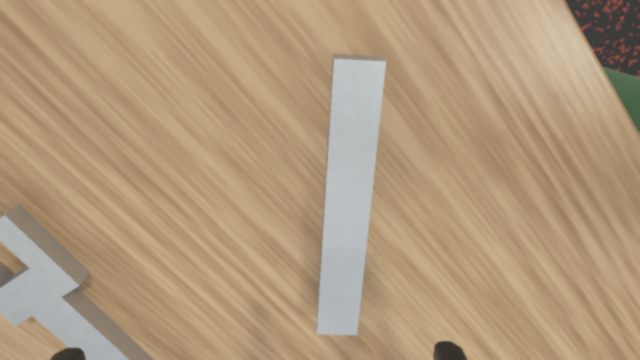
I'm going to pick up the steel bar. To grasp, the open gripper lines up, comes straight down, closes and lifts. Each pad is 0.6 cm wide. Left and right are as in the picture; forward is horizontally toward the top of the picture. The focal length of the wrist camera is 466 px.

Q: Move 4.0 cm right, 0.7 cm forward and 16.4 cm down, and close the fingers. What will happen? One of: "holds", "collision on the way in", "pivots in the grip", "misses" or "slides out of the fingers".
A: pivots in the grip

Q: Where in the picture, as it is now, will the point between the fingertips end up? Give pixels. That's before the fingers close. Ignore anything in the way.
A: (371, 102)

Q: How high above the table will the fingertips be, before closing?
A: 1.1 cm
